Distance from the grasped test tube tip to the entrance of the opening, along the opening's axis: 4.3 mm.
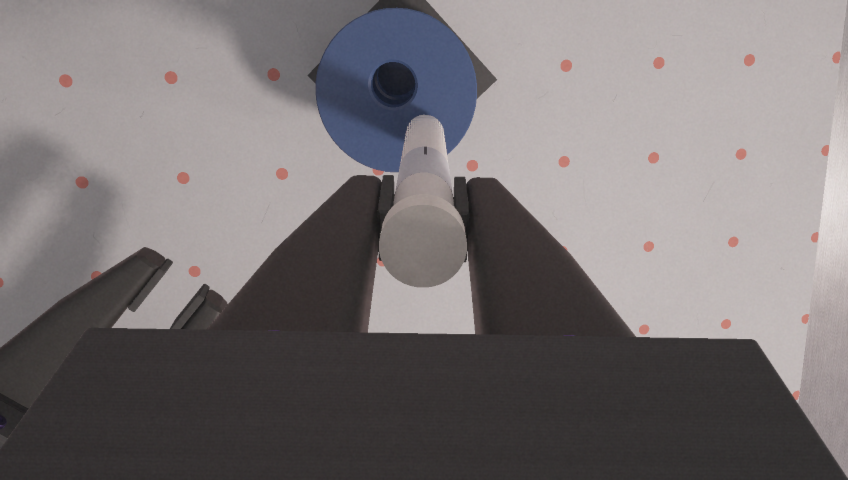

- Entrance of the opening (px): (392, 85)
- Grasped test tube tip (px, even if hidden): (424, 133)
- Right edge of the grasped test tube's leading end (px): (441, 133)
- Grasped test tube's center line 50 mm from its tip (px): (424, 167)
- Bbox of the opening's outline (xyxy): [370, 62, 415, 107]
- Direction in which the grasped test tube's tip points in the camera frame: [0.00, -0.33, 0.94]
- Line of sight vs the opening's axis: 7 degrees
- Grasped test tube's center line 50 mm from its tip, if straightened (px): (424, 167)
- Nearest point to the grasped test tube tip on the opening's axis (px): (392, 86)
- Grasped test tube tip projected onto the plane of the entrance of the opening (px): (424, 131)

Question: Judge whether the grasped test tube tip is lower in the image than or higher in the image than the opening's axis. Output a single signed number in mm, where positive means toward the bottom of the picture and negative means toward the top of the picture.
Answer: 15.0

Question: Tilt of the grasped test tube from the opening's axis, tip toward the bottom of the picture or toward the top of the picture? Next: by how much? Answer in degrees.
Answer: 0 degrees
